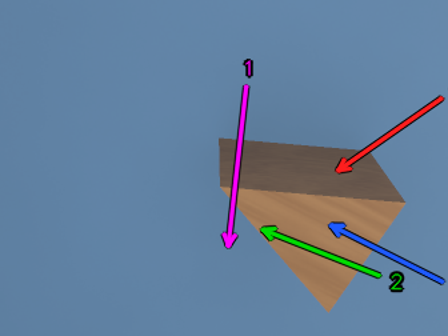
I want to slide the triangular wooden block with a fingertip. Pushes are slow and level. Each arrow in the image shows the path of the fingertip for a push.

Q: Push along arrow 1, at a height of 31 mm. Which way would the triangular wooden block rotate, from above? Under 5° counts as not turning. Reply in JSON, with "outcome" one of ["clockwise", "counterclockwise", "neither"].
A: {"outcome": "counterclockwise"}
